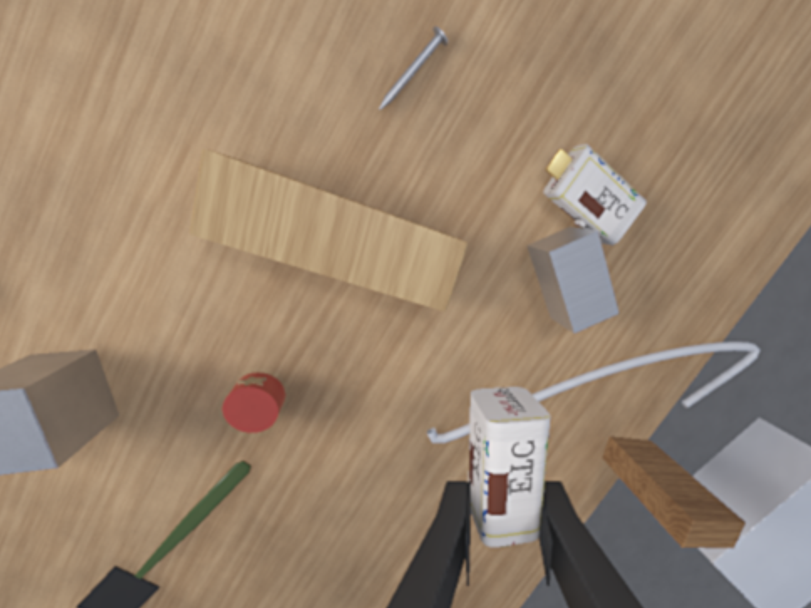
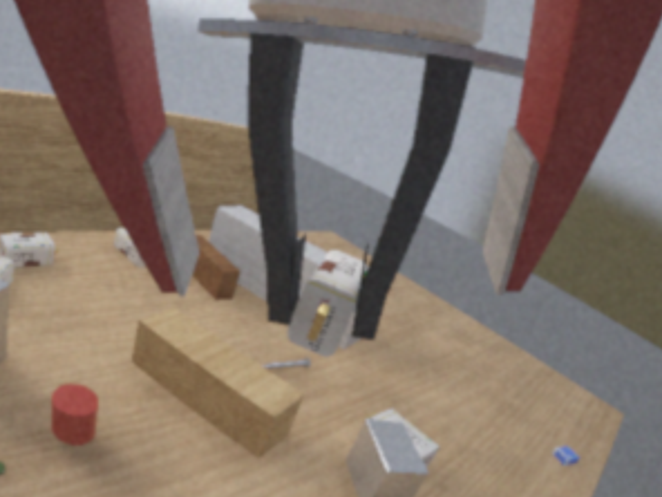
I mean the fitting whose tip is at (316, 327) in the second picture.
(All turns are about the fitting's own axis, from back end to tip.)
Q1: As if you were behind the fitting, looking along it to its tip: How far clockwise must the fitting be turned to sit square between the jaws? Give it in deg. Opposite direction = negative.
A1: +14
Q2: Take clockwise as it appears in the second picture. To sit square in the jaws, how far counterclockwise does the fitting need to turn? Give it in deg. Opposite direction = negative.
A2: +14
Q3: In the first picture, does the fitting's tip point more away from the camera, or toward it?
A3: away
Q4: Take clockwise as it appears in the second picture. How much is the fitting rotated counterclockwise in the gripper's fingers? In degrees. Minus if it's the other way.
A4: -14
